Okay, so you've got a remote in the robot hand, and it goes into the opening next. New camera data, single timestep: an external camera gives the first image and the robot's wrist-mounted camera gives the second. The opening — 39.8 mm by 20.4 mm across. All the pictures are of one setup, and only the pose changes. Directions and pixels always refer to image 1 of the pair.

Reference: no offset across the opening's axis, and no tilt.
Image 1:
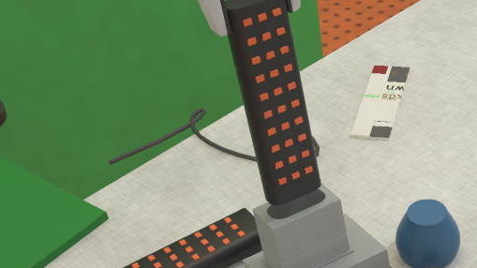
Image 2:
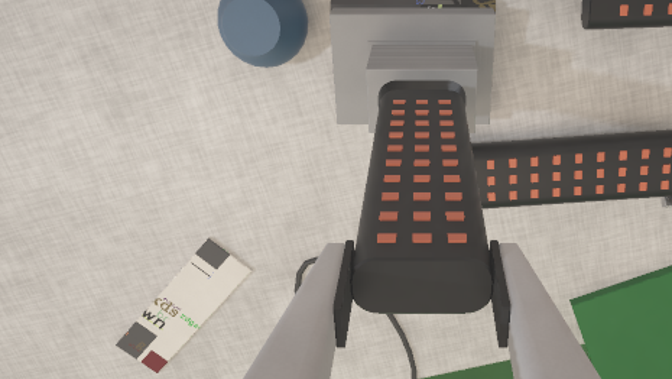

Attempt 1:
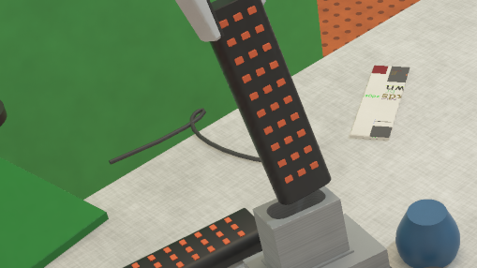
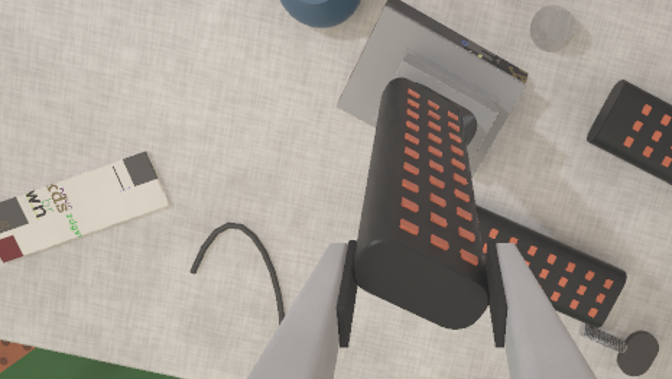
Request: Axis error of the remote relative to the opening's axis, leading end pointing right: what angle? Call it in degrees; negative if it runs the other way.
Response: +10
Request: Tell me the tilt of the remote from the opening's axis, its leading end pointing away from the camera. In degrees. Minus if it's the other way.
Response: -5
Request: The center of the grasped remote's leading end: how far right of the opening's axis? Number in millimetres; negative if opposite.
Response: +7.3
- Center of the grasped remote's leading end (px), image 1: [305, 189]

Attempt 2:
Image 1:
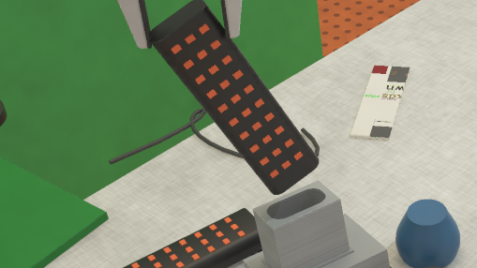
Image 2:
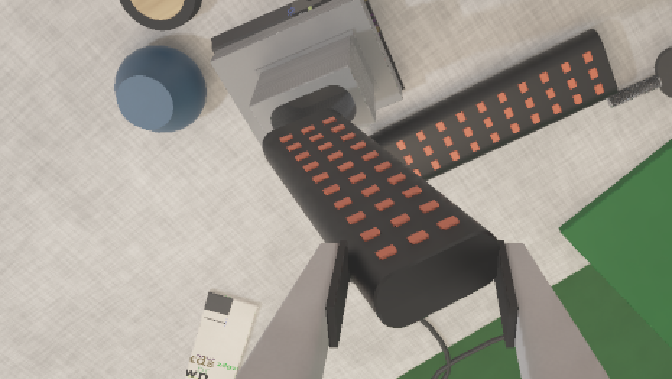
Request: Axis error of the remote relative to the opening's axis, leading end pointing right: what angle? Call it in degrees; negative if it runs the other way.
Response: +20
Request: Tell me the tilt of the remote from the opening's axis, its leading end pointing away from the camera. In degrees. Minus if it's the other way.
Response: +9
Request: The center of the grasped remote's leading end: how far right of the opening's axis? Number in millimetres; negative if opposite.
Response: +2.7
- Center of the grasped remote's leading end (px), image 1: [294, 174]

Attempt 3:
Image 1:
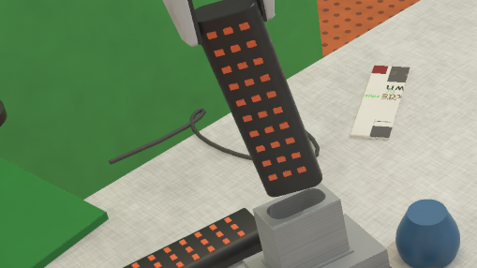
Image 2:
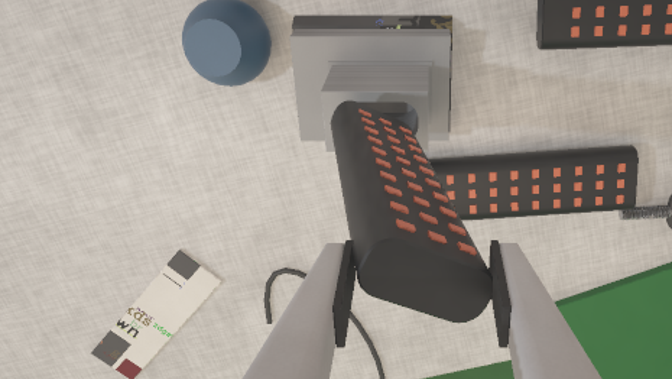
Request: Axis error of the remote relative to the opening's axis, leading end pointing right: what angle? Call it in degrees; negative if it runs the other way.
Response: +8
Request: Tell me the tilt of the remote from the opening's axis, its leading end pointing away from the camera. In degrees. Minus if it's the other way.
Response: +8
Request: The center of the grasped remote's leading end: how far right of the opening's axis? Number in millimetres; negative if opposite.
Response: +1.6
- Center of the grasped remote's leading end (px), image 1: [294, 183]

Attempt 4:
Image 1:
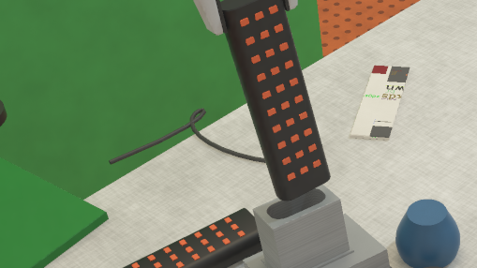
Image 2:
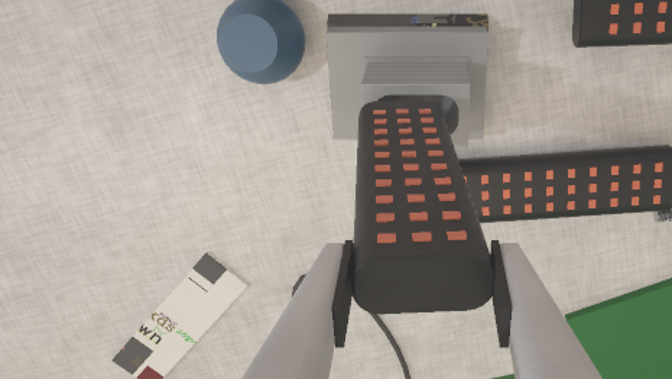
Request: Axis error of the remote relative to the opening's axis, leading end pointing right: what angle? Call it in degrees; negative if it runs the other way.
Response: +4
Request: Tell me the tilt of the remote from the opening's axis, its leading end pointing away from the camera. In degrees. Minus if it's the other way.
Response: +2
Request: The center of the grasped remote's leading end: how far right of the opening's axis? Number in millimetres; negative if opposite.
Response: +7.0
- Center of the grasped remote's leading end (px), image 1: [303, 185]

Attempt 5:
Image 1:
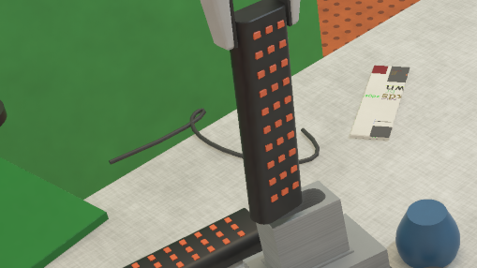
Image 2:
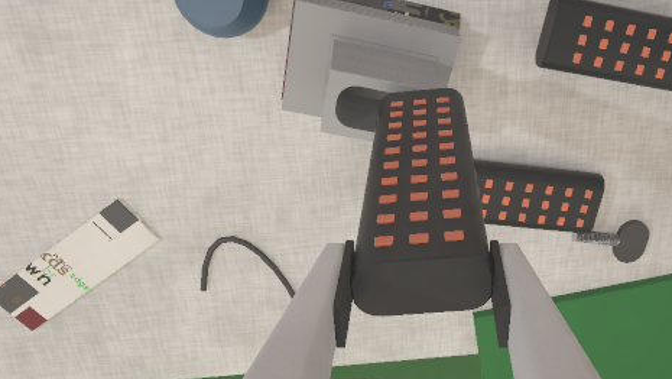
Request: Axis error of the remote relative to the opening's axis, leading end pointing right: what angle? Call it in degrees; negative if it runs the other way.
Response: -6
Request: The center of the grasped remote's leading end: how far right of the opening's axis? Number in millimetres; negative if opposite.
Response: -13.1
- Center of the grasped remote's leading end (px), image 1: [276, 209]
